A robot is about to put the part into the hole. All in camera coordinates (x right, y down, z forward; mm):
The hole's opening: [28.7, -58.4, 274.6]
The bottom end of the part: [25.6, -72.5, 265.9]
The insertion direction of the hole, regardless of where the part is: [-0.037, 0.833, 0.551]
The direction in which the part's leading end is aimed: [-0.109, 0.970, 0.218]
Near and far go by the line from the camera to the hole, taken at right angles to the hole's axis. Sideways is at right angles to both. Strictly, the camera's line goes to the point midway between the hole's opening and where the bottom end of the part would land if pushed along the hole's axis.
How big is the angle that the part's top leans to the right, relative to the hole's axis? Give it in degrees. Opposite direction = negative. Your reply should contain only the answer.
2
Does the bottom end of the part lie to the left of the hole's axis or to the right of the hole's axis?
Left
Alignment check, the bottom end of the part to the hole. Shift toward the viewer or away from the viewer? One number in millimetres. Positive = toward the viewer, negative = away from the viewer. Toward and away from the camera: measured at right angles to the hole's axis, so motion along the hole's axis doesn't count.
0.1
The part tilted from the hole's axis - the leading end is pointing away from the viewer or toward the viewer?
Toward
